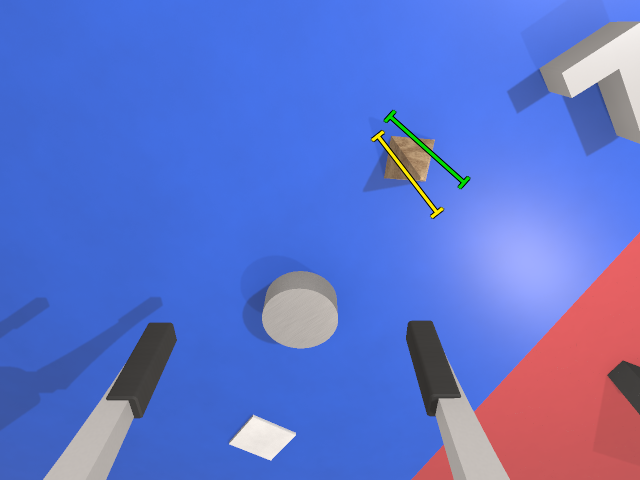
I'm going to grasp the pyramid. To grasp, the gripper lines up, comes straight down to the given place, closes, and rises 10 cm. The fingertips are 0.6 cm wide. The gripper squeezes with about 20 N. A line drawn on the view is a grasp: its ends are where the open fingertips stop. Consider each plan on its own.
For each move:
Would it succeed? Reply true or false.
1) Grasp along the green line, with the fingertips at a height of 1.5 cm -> false
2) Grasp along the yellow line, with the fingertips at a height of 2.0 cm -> false
